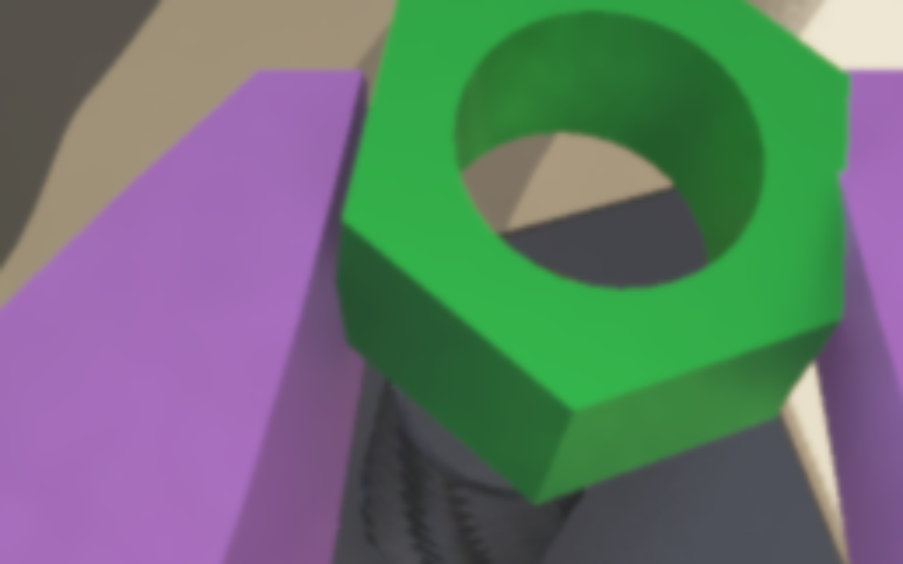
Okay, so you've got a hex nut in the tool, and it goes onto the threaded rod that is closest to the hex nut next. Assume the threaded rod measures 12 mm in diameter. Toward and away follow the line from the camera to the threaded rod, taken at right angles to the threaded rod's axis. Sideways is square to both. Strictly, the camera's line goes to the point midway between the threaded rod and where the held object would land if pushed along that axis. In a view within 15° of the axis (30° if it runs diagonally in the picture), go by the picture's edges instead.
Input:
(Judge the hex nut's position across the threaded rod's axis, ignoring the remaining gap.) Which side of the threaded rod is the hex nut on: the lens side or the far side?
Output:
the far side
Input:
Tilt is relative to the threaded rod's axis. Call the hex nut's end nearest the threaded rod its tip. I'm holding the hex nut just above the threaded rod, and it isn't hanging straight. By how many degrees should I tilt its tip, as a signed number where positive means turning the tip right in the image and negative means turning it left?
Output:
-2.4°
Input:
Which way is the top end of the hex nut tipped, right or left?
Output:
It's tipped left.
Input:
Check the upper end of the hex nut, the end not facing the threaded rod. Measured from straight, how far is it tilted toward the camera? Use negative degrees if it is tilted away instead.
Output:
-3.1°
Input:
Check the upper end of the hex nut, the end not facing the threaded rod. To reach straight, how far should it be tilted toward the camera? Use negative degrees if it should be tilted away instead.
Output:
3.1°
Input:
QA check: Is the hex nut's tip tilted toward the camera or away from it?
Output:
The tip is tilted 3.1° toward the camera.
